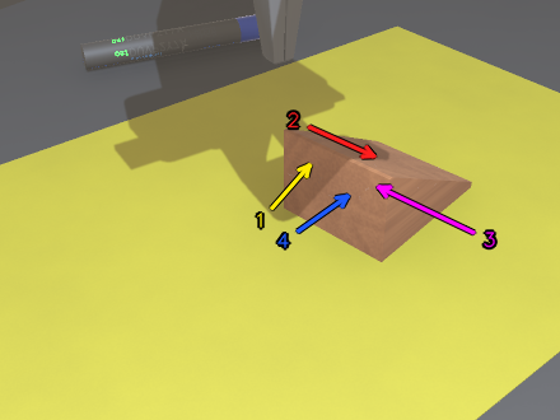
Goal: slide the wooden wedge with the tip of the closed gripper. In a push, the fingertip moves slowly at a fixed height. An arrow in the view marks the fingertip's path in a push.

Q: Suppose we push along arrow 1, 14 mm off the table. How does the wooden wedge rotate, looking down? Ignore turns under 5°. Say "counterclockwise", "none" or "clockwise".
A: clockwise
